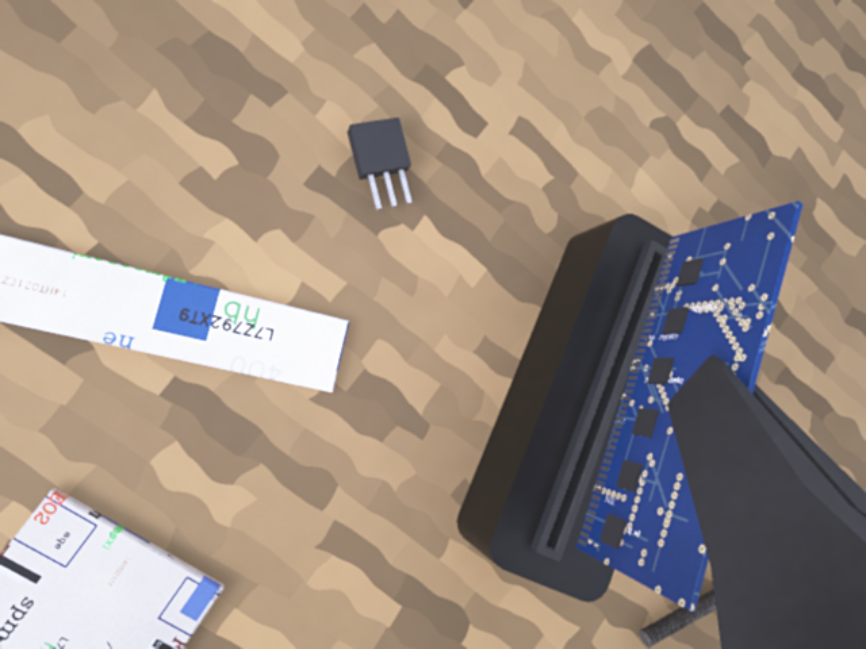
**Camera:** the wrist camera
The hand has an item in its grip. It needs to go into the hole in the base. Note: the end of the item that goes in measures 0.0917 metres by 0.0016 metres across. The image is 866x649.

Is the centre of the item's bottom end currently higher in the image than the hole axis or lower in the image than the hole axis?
Higher
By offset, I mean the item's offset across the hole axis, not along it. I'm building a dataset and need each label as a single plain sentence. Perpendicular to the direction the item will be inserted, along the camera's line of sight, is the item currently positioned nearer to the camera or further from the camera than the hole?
It is positioned further from the camera.
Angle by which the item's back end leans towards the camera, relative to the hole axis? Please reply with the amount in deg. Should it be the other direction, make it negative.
-2
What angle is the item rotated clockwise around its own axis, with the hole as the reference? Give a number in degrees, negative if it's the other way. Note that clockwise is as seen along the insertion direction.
-3
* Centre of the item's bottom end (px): (627, 385)
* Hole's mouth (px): (608, 393)
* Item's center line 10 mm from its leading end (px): (651, 387)
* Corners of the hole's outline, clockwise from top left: (655, 253), (662, 258), (557, 546), (548, 542)
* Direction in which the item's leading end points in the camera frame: [-0.31, 0.06, 0.95]
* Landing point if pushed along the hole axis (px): (611, 385)
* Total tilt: 2°
